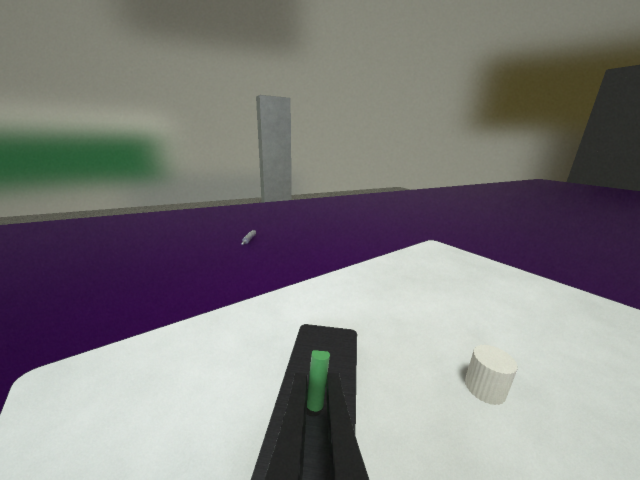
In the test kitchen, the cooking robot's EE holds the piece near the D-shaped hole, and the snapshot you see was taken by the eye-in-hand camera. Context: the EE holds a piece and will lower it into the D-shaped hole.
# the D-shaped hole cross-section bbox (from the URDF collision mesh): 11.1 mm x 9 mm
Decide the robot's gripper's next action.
Tilt the piece's top 5° to the left and 9° nearer to the camera, pivoting on its bottom. Turn it 9° clockwise, as seen from its top. Shift the piece 1 mm to the left. Then slide it straight in.
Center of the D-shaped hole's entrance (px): (313, 406)
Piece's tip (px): (314, 404)
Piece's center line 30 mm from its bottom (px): (320, 356)
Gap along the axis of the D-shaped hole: 2 mm
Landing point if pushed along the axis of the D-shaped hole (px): (314, 407)
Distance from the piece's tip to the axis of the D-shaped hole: 1 mm
